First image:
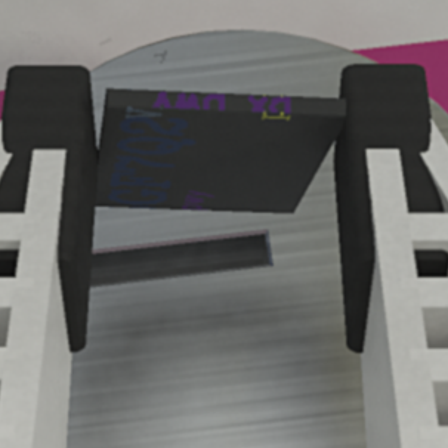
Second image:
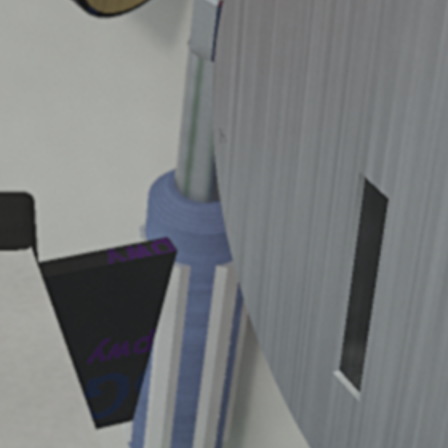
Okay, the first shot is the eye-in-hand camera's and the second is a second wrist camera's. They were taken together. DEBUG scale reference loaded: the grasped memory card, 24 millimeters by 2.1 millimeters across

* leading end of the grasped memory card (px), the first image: [193, 202]
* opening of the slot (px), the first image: [170, 259]
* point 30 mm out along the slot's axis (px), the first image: [163, 190]
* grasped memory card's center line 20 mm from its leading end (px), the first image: [213, 144]
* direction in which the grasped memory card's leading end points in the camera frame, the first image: [-0.10, 0.35, 0.93]
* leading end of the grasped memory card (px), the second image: [150, 333]
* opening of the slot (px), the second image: [359, 291]
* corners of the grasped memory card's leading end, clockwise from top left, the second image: [169, 236], [179, 250], [134, 420], [125, 407]
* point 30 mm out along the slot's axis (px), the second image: [100, 373]
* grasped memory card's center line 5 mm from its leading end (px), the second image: [106, 342]
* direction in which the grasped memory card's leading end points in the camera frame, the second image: [0.94, -0.20, 0.29]
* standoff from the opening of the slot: 24.5 mm
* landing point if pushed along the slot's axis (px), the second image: [363, 266]
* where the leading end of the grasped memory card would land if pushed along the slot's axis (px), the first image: [195, 257]
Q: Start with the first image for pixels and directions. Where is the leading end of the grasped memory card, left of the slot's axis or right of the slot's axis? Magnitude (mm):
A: 3.4 mm right
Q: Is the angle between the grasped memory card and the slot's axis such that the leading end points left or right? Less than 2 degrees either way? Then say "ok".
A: left
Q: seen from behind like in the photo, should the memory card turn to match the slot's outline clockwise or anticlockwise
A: anticlockwise
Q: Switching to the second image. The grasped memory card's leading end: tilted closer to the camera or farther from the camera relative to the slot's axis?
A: farther
